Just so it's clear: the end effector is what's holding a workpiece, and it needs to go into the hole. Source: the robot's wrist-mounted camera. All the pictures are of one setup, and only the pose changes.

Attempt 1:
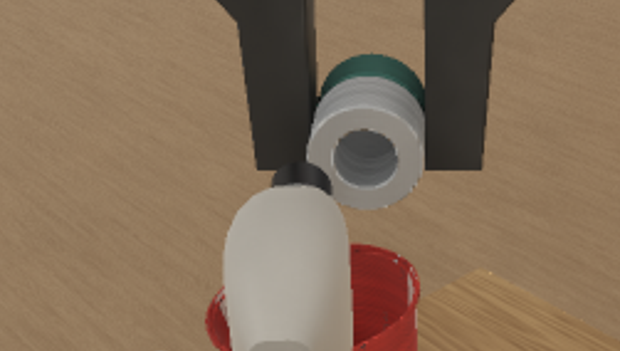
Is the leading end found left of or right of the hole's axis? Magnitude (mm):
left, 9 mm

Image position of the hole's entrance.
[365, 160]

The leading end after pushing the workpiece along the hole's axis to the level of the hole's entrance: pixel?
[308, 153]

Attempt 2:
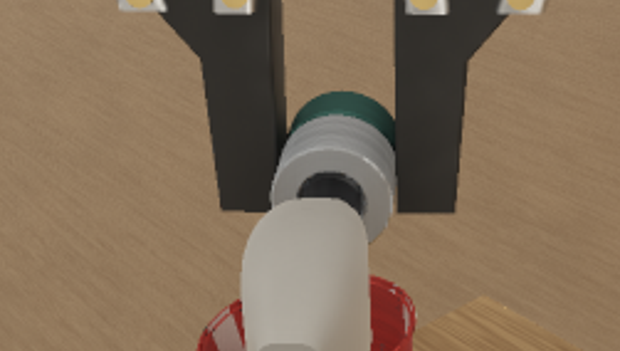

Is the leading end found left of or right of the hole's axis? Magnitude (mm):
0 mm

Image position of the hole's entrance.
[331, 202]

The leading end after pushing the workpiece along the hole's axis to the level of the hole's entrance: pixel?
[331, 202]
